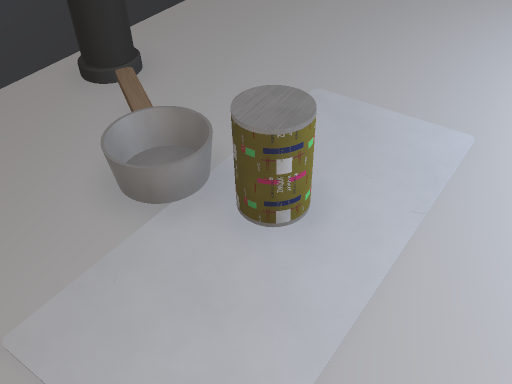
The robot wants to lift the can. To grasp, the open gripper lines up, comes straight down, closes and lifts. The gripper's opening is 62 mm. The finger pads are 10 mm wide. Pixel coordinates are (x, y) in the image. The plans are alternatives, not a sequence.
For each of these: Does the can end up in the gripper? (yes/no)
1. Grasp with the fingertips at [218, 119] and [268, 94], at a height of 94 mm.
no
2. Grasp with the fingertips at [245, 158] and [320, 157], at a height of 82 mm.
no
